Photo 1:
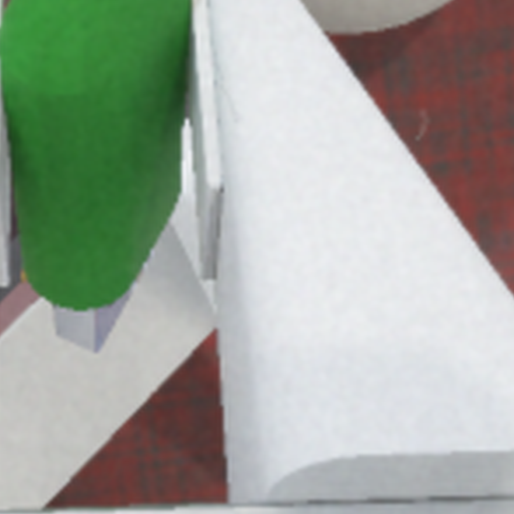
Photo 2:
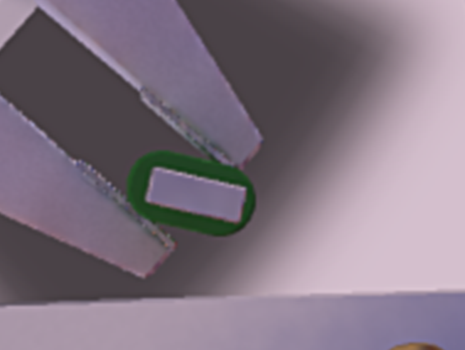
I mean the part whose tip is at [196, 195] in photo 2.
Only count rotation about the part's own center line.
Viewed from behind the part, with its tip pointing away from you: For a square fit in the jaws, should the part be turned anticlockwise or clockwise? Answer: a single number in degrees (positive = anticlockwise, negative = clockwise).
+28
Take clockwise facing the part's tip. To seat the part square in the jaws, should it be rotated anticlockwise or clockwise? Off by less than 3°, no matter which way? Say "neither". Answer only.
clockwise
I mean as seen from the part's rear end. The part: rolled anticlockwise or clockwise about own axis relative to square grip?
clockwise
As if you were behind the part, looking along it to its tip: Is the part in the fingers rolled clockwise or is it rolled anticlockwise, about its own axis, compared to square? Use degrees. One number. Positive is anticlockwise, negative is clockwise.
-28
